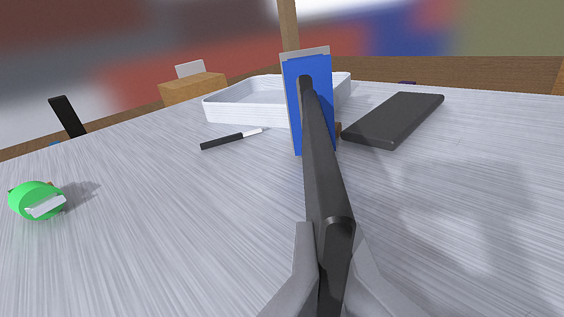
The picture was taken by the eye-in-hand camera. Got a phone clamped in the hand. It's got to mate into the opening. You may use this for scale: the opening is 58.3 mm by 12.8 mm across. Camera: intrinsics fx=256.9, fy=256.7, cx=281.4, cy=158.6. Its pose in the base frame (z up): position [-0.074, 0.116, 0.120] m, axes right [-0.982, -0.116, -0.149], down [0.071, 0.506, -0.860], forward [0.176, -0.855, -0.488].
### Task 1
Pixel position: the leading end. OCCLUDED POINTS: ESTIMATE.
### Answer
(308, 123)
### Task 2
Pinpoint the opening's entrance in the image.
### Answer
(307, 111)
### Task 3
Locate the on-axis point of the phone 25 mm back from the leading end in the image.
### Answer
(310, 137)
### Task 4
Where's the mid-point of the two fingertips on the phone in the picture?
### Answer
(325, 243)
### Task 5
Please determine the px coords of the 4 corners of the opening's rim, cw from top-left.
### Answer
(295, 76), (311, 73), (318, 141), (303, 143)
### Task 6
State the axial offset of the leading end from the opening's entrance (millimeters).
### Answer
11
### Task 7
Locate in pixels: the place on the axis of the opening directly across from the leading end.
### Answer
(308, 115)
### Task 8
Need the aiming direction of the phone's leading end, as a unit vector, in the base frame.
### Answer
[0.08, -1.00, 0.00]
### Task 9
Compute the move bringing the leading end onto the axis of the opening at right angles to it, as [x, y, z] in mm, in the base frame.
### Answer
[-0.3, 0.0, 6.8]
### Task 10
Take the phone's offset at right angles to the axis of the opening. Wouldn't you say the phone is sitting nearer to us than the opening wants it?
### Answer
No
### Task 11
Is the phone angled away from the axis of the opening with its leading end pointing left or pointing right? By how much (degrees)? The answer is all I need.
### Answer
0 deg
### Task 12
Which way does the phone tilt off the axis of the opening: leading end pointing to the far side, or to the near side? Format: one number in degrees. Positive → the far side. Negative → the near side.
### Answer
0
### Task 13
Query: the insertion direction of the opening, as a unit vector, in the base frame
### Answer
[0.09, -1.00, 0.00]
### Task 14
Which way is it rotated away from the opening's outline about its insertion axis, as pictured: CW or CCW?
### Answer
CW
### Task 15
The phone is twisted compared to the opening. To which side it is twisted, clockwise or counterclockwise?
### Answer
Clockwise
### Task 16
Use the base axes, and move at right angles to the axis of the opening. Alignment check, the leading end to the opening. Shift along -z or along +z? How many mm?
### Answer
7 mm +z
